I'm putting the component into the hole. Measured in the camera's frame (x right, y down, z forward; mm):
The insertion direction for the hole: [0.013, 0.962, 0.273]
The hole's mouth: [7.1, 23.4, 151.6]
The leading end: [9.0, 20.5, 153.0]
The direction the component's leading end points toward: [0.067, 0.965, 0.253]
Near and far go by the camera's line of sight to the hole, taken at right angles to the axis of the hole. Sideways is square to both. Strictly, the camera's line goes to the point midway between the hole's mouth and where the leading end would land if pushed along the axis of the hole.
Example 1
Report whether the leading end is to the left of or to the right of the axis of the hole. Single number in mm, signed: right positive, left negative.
1.9
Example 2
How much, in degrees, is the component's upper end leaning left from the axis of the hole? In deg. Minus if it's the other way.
3
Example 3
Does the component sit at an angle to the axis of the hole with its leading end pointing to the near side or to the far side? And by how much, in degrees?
1° to the near side
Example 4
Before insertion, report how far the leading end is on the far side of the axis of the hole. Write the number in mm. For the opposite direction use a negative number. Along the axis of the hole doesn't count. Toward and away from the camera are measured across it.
2.2
